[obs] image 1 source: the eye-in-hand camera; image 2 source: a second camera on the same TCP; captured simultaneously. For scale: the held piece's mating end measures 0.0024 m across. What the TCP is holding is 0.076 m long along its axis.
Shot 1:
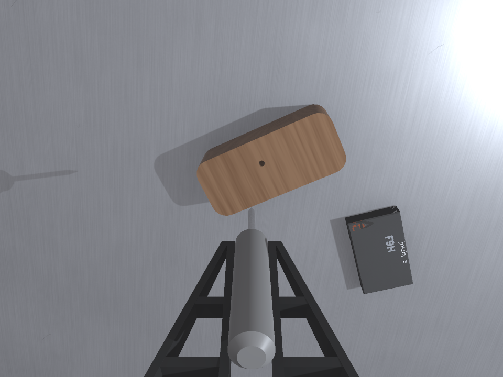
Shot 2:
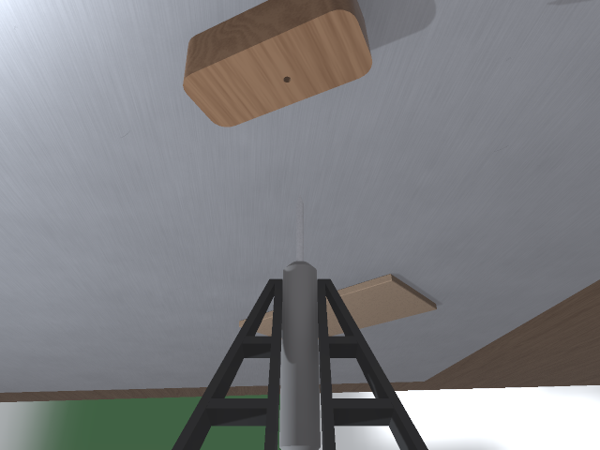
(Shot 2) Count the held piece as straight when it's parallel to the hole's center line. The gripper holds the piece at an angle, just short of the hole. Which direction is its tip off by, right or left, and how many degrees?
Right, 3 degrees
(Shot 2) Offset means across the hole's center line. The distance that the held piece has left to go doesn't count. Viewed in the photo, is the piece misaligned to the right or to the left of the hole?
Right
